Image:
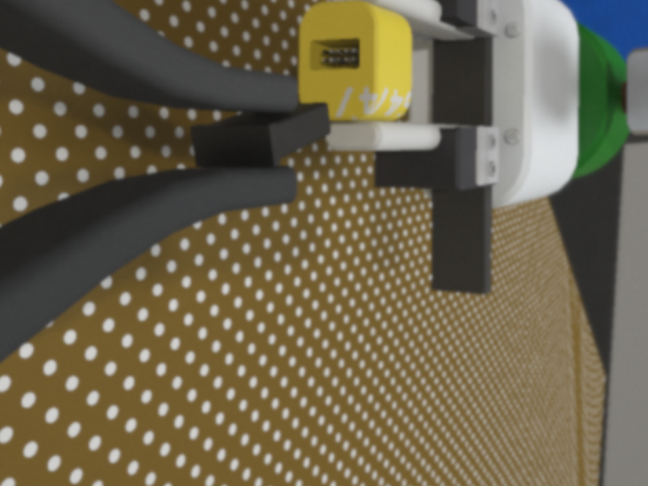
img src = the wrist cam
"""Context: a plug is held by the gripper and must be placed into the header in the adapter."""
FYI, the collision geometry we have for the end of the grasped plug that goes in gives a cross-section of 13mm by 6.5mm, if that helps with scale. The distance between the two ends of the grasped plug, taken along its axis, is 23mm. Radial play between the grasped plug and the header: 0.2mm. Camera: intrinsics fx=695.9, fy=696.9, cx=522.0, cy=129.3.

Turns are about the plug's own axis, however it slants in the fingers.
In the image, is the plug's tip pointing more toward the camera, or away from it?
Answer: away
